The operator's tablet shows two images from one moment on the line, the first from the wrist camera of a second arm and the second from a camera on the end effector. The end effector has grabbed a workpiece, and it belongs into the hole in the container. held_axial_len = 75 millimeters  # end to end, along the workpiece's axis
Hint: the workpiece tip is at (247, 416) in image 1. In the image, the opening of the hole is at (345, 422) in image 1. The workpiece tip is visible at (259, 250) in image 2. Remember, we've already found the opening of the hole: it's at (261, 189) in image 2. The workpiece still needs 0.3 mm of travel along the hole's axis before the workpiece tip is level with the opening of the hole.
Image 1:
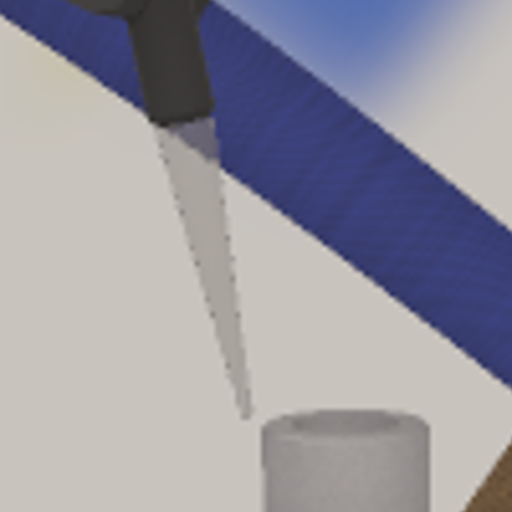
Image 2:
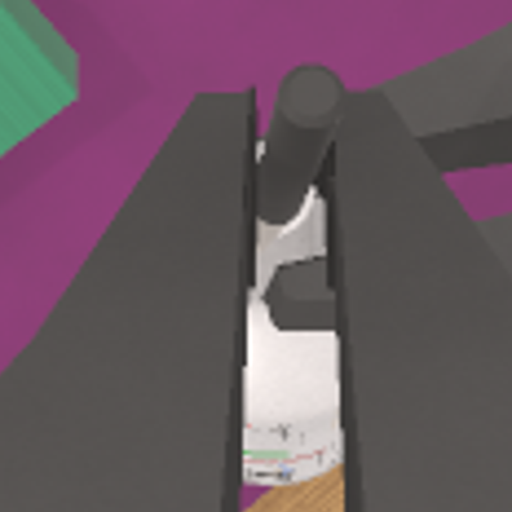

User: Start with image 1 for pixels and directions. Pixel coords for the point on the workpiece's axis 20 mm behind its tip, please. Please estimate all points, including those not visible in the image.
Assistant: (206, 226)
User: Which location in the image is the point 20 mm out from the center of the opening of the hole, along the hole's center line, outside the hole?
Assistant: (342, 223)
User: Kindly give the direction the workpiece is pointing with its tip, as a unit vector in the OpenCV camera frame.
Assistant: [0.20, 0.95, 0.24]
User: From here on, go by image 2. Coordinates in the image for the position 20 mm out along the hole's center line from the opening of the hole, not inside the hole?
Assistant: (258, 133)
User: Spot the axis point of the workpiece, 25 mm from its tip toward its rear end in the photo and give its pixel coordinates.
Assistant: (272, 212)
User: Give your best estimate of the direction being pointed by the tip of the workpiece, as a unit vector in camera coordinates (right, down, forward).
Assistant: [-0.07, 0.40, 0.92]
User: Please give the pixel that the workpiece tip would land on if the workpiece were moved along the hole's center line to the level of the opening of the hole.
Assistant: (259, 250)
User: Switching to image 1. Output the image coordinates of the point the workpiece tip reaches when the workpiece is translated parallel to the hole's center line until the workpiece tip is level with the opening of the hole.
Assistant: (247, 418)
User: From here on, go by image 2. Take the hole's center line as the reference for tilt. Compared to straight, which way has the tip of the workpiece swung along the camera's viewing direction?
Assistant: Away from the camera
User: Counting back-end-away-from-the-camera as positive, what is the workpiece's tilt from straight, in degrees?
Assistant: -10 degrees
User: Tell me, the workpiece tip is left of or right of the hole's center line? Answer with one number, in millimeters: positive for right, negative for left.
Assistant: -1
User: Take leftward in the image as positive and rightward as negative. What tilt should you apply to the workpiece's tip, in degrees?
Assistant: -5°
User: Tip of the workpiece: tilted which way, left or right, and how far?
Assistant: 5° to the left
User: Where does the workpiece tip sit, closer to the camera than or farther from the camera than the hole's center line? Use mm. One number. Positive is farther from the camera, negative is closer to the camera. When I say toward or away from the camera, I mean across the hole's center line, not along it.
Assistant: -11
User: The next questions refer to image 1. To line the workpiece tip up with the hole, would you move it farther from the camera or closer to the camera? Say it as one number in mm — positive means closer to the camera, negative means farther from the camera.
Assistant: 4
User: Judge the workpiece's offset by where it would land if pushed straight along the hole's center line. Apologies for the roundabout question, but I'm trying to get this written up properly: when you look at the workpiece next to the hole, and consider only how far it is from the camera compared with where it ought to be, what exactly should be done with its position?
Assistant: Move it closer to the camera
